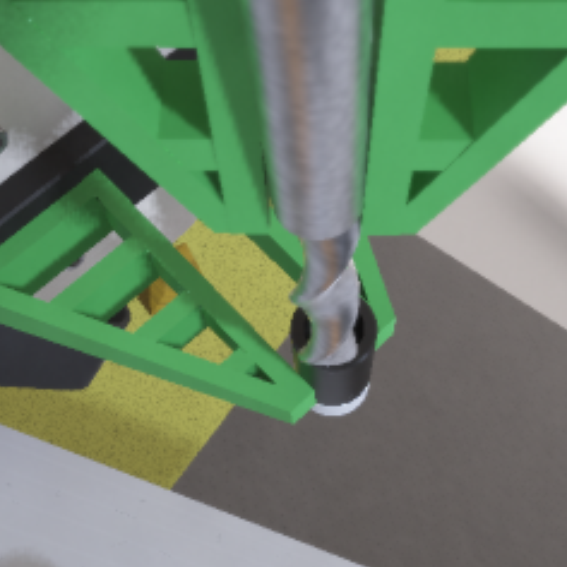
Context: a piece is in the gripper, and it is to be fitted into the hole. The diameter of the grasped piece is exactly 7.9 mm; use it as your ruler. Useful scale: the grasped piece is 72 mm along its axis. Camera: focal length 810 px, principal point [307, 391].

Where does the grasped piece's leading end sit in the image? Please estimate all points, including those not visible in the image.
[327, 353]
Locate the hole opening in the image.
[333, 328]
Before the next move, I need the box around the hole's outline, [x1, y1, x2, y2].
[303, 299, 364, 356]
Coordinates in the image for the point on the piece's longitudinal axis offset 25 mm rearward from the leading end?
[322, 274]
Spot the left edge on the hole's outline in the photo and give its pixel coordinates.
[303, 327]
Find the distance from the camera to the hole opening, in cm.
11.2 cm
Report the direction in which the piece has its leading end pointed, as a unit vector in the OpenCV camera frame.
[0.04, 0.28, 0.96]
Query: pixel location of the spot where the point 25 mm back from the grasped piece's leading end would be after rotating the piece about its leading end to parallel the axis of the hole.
[327, 275]
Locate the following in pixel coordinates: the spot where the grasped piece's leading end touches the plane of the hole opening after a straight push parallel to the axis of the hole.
[327, 359]
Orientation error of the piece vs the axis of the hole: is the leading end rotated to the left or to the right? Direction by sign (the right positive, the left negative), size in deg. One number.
1
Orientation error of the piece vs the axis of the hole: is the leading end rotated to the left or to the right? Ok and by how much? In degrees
1° right
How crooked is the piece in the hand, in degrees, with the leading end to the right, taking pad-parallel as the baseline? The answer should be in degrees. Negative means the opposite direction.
2
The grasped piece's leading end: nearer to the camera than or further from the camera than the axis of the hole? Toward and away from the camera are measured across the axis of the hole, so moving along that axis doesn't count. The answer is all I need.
Nearer
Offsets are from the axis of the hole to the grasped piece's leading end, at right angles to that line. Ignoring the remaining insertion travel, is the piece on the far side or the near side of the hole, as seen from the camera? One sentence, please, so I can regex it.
It is on the near side.
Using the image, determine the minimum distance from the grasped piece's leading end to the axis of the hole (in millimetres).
5
